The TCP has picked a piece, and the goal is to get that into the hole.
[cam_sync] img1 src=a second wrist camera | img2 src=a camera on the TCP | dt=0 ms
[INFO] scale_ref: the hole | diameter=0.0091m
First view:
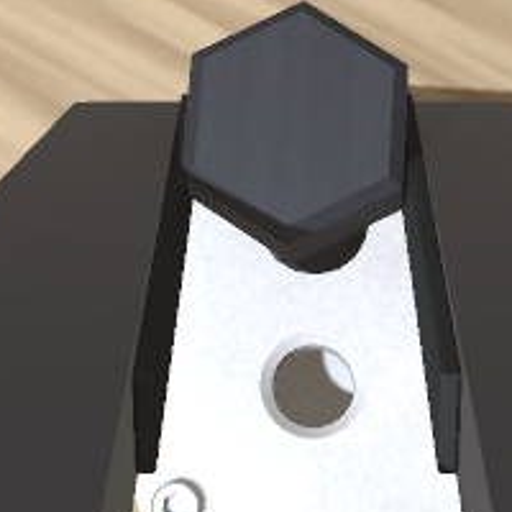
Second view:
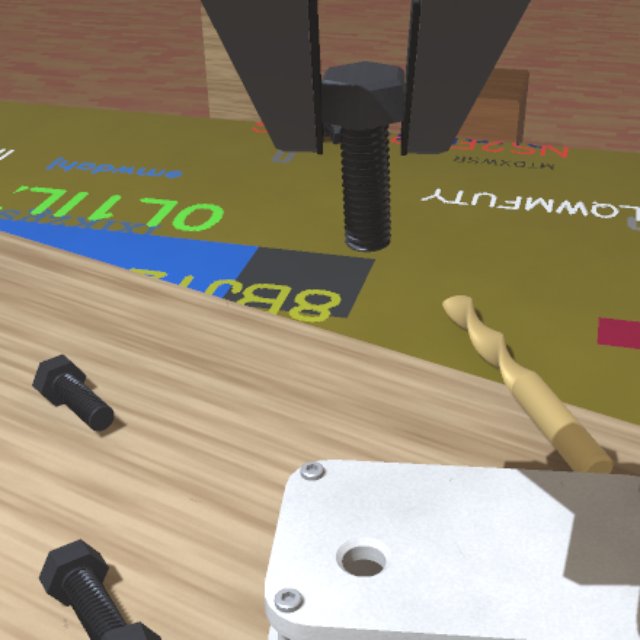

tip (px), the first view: (315, 221)
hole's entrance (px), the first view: (313, 384)
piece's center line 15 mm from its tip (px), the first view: (305, 172)
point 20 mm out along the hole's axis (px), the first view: (312, 360)
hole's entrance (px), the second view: (364, 556)
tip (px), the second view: (368, 242)
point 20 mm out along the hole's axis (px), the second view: (364, 481)
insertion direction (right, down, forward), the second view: [0.00, 0.82, 0.57]
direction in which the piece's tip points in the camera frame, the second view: [0.04, 0.82, 0.57]
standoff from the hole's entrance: 70 mm
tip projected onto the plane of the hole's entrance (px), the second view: (365, 545)
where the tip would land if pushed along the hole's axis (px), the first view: (315, 352)
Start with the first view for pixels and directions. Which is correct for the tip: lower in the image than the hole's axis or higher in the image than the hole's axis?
higher
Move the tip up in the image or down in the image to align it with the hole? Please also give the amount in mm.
down, 3 mm
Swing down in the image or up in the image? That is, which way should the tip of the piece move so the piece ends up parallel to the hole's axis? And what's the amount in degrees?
0°
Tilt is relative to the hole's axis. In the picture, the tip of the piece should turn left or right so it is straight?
left
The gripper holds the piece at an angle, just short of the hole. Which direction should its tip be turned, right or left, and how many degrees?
Left, 2 degrees
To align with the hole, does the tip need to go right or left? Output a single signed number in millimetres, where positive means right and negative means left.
0
